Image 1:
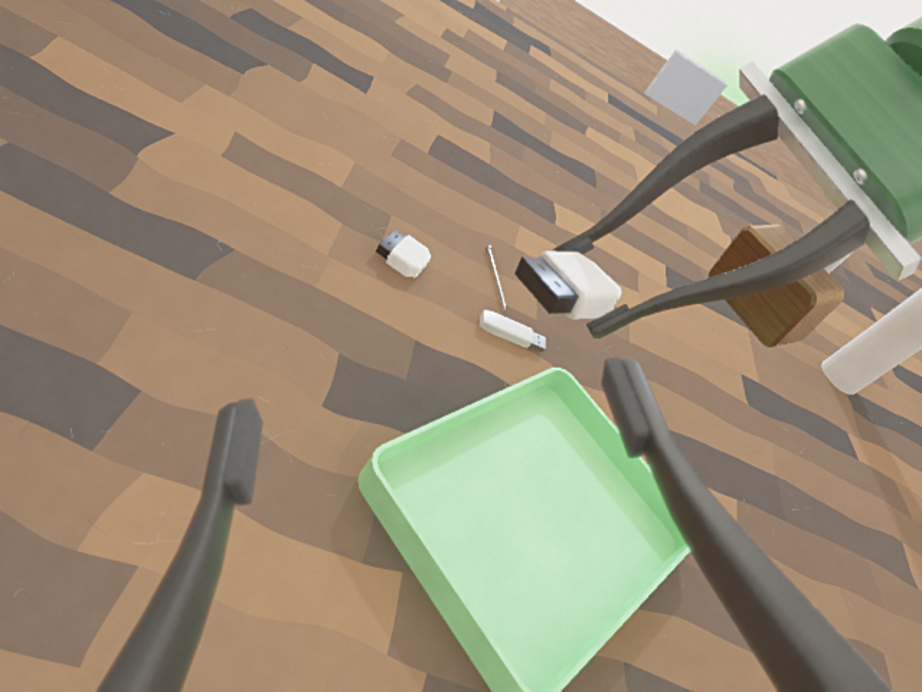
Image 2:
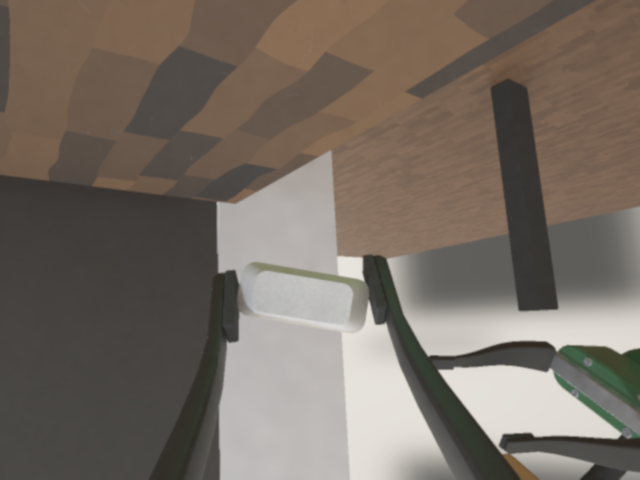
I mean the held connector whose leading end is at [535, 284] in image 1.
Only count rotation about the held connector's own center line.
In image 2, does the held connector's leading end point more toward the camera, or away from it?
away
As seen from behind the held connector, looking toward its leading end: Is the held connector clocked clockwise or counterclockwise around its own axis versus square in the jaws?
clockwise
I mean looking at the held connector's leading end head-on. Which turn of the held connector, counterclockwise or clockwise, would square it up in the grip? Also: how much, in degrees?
16.0 deg clockwise
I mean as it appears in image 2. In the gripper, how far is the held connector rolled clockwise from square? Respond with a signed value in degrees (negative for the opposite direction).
+16.0
